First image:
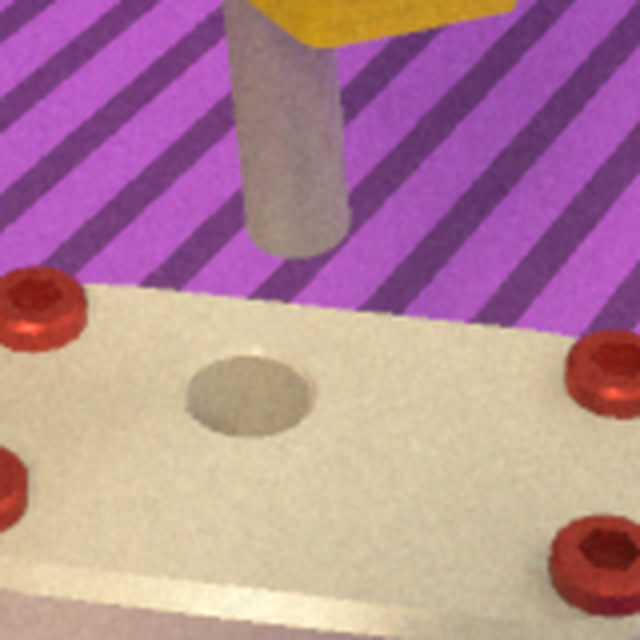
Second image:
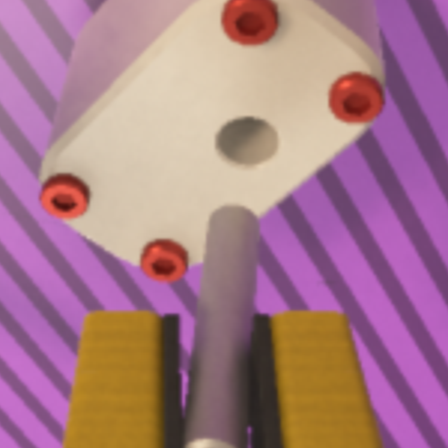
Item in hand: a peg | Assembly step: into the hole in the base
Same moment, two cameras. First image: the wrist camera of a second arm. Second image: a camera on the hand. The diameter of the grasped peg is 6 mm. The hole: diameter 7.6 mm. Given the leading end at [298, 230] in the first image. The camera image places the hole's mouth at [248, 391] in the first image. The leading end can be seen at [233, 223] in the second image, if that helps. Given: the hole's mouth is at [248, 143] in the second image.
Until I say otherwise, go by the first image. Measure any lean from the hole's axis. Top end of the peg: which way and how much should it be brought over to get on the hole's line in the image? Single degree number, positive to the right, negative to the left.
6°
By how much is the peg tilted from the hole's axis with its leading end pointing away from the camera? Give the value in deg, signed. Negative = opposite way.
5
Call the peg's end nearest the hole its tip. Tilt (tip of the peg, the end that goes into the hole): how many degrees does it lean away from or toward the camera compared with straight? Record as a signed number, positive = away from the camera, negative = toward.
5°
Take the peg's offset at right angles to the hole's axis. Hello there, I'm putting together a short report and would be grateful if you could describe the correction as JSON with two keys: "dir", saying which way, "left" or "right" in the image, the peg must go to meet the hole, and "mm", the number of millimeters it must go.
{"dir": "left", "mm": 3}
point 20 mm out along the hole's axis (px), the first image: [256, 119]
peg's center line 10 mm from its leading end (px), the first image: [286, 98]
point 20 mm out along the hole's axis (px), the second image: [244, 256]
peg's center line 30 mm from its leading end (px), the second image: [217, 406]
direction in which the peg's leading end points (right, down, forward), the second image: [0.12, -0.46, 0.88]
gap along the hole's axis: 12 mm
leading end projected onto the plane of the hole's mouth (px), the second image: [237, 157]
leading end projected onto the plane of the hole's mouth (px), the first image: [292, 391]
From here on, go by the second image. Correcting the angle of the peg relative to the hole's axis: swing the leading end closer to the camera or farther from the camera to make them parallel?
closer
